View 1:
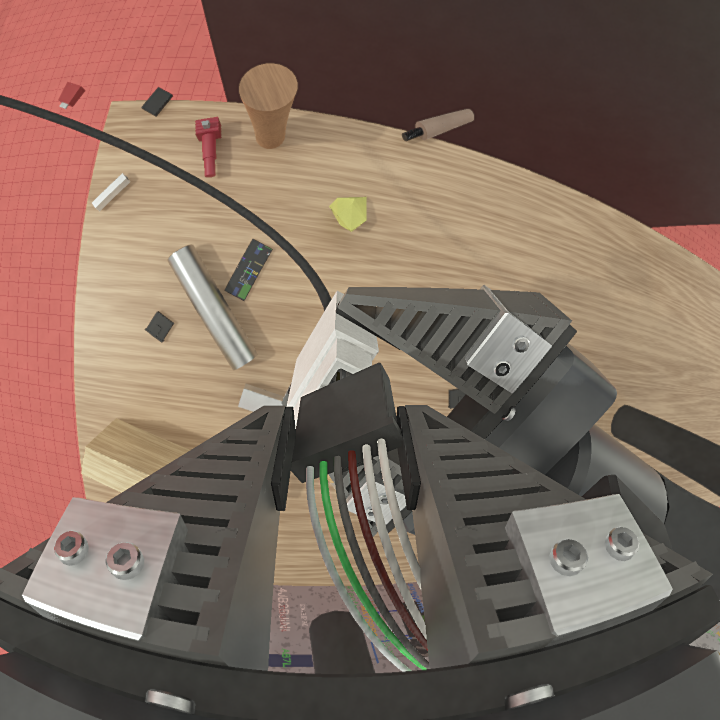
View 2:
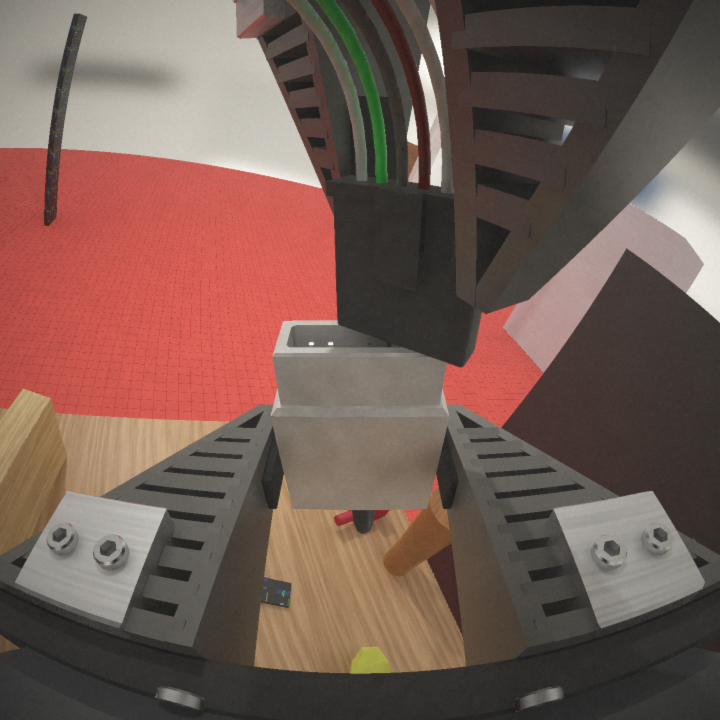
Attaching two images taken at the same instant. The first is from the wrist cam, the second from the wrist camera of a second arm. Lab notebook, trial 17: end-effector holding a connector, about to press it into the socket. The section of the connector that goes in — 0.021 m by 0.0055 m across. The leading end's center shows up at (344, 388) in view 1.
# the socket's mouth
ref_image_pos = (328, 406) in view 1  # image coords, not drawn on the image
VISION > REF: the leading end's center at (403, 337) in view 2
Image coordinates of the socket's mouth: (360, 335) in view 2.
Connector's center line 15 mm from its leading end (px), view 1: (344, 430)
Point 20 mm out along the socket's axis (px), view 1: (325, 465)
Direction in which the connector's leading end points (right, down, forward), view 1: [-0.03, -0.50, 0.87]
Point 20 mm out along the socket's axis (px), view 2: (360, 204)
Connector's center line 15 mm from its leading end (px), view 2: (410, 242)
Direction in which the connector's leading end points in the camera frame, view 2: [0.00, 0.80, 0.60]
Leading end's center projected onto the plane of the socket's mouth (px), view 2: (403, 338)
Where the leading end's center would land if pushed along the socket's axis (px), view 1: (344, 387)
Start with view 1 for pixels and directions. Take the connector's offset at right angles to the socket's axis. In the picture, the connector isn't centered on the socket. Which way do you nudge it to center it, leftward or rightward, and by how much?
Leftward, 3.6 mm
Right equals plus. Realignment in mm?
-3.6 mm
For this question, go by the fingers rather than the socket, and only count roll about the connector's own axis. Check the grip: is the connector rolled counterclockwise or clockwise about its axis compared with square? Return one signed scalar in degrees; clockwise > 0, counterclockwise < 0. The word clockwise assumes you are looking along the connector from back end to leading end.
-28
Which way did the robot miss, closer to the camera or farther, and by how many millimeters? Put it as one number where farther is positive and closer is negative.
-5.5 mm
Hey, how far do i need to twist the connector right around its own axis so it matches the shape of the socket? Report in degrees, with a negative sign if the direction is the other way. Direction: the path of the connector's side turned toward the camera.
-33
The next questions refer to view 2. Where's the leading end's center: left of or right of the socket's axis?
Right
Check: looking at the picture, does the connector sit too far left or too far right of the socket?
Too far right
